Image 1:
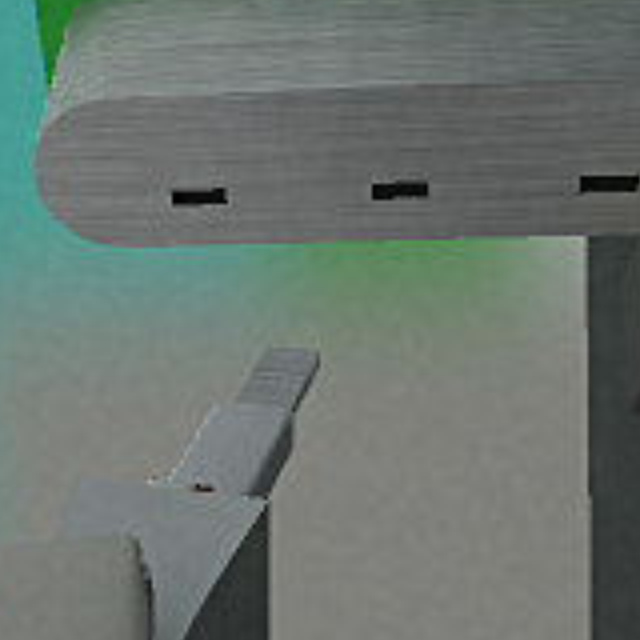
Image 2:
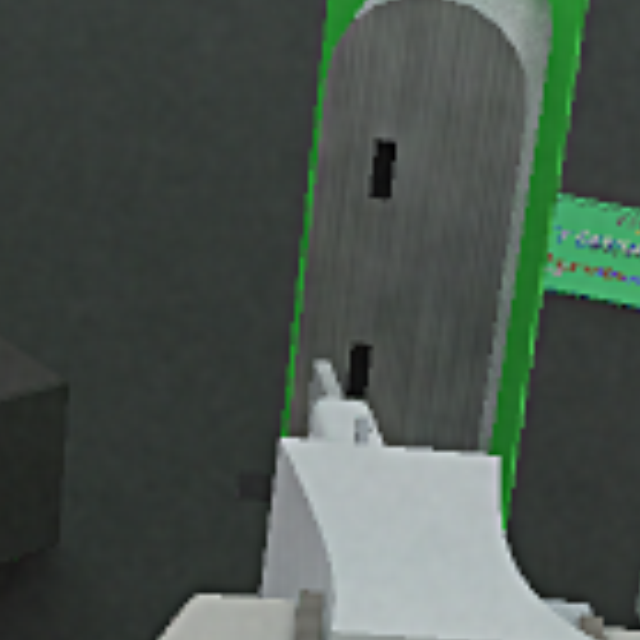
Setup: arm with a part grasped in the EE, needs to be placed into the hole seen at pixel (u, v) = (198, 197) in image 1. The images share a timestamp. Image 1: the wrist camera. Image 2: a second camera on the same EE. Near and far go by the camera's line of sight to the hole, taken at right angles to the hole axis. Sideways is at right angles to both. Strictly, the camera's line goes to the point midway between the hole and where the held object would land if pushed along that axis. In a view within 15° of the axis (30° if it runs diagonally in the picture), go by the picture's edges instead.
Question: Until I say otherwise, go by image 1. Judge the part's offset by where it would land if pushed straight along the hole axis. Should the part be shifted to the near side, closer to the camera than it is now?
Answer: No

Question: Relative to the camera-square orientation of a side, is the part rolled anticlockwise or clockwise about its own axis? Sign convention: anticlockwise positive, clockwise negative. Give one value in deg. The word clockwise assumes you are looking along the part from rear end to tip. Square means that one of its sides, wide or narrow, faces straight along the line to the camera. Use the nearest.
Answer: 26.3

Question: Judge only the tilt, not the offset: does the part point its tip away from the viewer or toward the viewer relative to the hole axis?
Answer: away

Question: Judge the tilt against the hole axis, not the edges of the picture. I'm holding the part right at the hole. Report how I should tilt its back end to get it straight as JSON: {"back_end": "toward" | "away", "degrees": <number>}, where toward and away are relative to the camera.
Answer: {"back_end": "away", "degrees": 13.8}

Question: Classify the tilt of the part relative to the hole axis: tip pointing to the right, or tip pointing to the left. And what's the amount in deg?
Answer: right, 12.6°

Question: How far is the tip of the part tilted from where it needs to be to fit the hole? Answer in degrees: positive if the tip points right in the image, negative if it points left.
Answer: +12.6°
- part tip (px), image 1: [294, 354]
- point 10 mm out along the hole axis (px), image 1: [192, 249]
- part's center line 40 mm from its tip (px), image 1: [183, 552]
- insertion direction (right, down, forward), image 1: [0.12, -0.64, 0.76]
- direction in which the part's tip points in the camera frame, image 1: [0.33, -0.41, 0.85]
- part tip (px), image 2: [318, 390]
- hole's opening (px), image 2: [383, 169]
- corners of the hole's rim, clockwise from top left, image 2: [376, 138], [397, 142], [389, 200], [369, 197]
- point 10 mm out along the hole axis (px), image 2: [366, 202]
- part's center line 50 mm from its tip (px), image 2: [387, 590]
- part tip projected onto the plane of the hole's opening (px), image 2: [370, 275]
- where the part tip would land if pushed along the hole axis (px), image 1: [302, 194]
